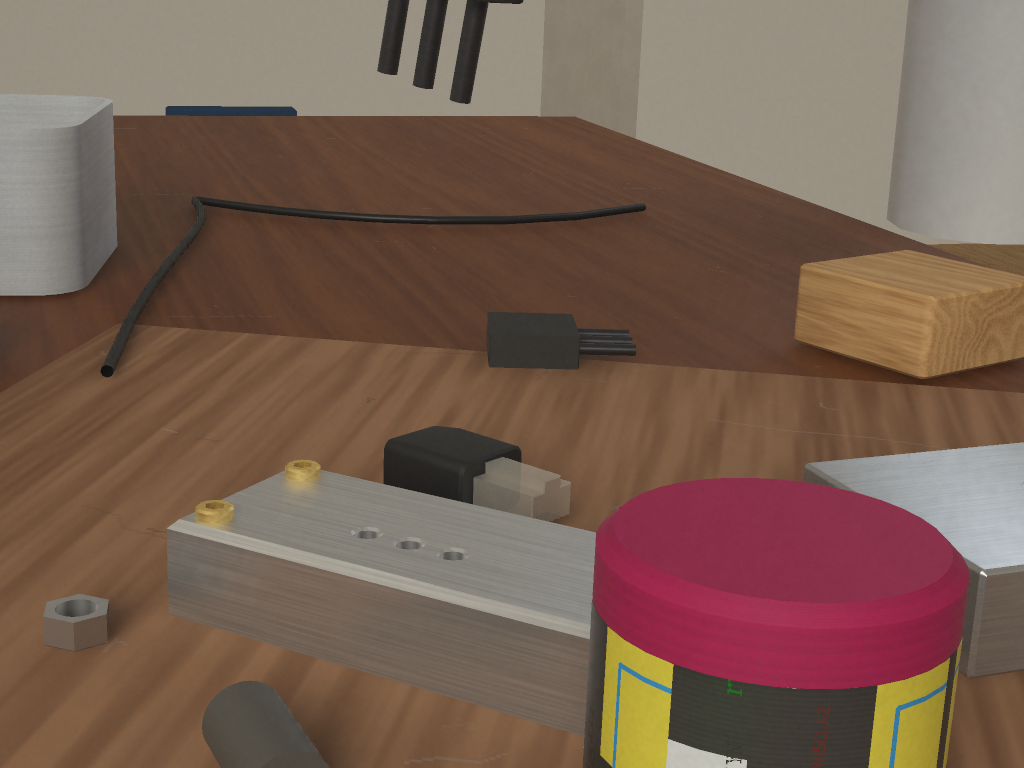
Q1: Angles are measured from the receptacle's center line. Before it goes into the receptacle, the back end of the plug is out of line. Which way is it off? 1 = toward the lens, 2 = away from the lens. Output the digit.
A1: 1
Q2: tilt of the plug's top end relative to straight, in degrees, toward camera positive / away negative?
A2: +6°
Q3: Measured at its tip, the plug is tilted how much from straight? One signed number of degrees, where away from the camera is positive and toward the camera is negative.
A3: +6°
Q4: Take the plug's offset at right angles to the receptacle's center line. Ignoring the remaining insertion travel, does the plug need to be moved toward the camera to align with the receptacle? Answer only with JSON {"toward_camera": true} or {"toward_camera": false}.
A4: {"toward_camera": true}
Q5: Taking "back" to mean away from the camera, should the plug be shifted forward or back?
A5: forward
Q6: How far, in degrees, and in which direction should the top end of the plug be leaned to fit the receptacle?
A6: 8° to the left
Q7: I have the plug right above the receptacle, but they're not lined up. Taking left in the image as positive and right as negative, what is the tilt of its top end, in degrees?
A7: -8°
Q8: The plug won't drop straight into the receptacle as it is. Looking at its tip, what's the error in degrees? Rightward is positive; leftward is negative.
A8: -8°
